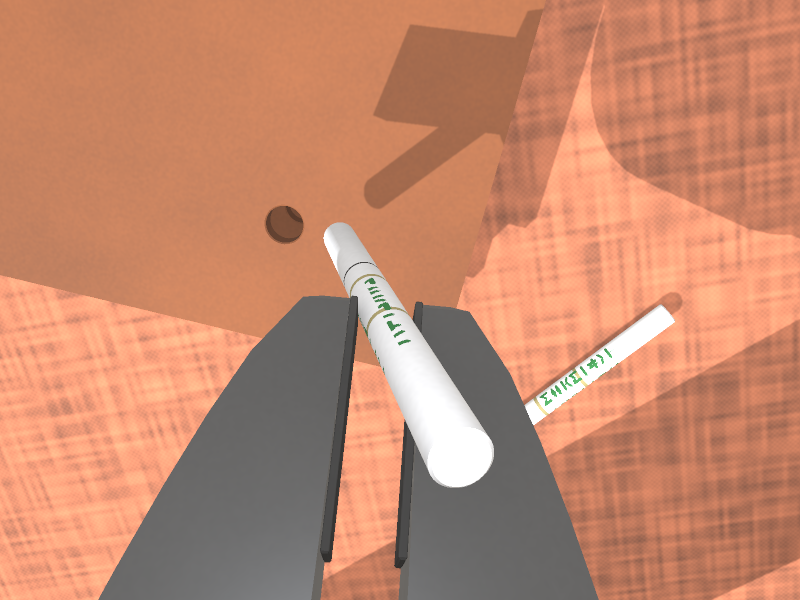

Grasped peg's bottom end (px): [339, 237]
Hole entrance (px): [284, 224]
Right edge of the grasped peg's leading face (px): [354, 236]
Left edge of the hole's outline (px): [265, 224]
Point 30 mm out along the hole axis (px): [239, 270]
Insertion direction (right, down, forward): [0.03, -0.31, 0.95]
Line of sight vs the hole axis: 16.9°
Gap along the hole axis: 8.3 mm
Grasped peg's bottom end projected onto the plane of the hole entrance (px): [345, 226]
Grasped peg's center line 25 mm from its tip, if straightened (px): [315, 281]

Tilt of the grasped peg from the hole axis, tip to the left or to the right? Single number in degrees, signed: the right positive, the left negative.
-15.0

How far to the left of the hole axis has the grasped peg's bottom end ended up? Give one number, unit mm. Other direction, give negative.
-10.8

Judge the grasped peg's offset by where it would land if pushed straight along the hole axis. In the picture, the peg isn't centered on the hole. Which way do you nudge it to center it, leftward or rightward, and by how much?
Leftward, 10.8 mm

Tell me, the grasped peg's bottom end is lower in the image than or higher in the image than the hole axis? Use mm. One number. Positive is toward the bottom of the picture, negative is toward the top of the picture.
0.3

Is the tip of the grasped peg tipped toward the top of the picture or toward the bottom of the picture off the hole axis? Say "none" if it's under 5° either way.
none

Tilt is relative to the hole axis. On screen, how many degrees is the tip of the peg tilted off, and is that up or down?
1.8°, up
